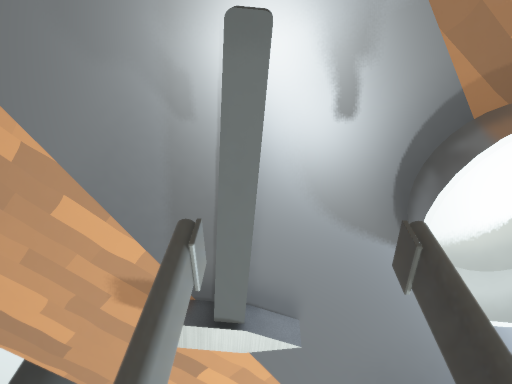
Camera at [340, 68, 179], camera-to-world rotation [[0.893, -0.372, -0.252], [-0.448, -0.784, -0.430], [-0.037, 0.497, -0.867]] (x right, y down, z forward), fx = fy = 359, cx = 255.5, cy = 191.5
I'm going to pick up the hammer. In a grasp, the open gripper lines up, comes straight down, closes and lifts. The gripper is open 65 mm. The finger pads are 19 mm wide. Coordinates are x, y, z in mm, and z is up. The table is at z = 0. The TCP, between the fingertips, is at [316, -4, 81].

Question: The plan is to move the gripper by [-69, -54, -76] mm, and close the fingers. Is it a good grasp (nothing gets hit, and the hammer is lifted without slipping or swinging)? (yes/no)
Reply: yes

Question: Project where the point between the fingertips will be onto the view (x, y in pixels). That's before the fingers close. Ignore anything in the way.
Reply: [224, 266]

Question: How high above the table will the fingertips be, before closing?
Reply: 5 mm

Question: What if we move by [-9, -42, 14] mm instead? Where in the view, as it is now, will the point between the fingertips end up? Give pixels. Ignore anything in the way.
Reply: [324, 358]

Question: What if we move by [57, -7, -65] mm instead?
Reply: [409, 126]

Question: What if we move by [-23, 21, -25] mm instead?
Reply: [219, 184]

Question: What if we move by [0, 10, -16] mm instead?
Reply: [285, 194]
